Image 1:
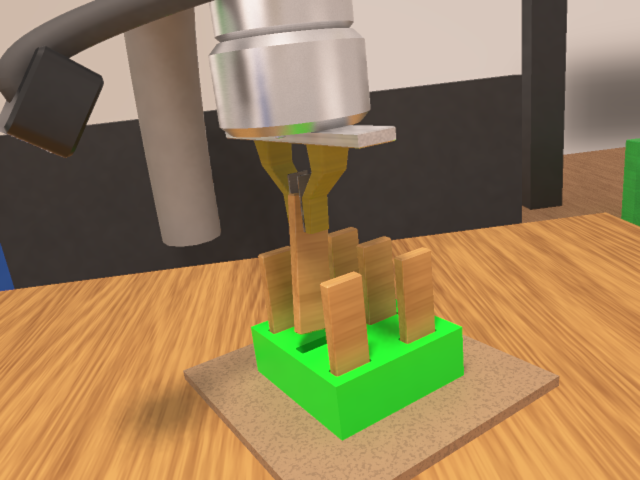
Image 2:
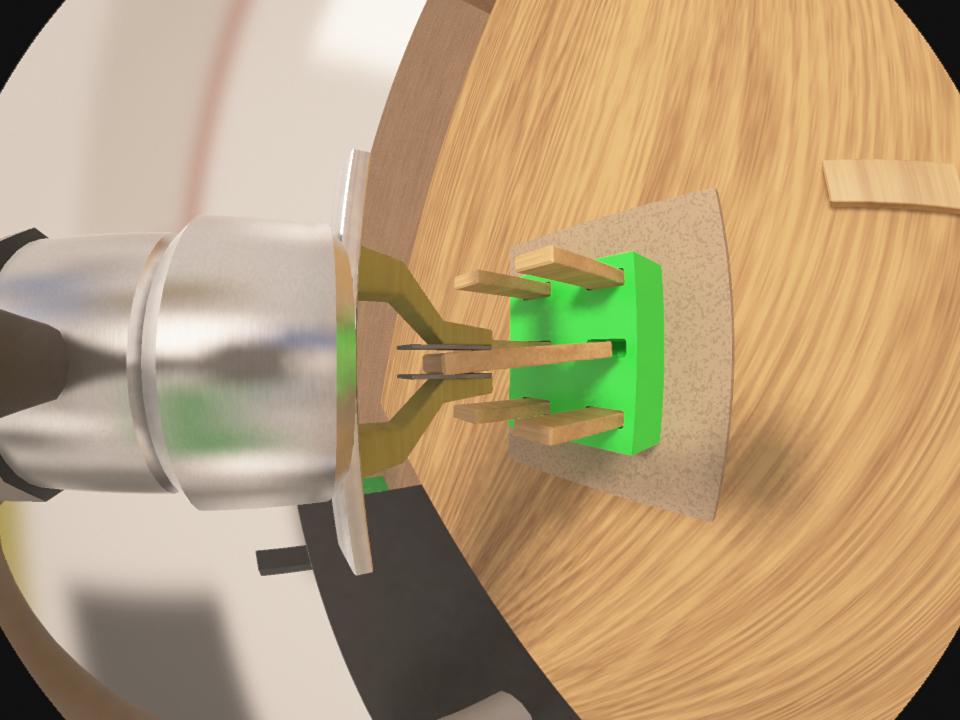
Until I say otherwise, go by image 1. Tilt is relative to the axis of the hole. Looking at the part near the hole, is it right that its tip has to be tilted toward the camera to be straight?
No
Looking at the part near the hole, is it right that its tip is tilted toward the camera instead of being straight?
Yes
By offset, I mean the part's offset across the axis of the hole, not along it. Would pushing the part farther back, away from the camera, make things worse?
Yes
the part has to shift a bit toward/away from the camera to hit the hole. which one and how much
toward, 1 mm
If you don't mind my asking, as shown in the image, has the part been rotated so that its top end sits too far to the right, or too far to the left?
Its top end sits 5° too far to the right.
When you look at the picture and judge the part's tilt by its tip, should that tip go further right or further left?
The tip should go further right.
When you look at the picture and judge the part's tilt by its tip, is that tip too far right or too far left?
The tip is too far left.
